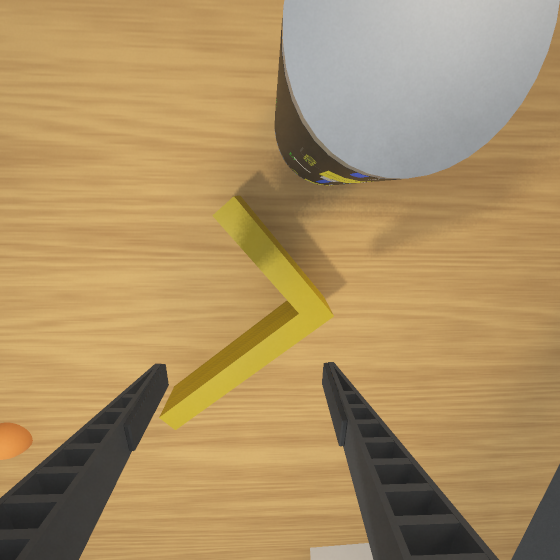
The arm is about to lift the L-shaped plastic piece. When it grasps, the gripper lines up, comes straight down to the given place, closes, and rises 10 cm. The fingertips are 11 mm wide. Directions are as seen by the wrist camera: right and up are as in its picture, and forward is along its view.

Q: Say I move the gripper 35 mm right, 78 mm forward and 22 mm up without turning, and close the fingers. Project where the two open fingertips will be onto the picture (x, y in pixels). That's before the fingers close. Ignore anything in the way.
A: [260, 306] and [351, 306]

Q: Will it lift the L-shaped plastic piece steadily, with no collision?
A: Yes.
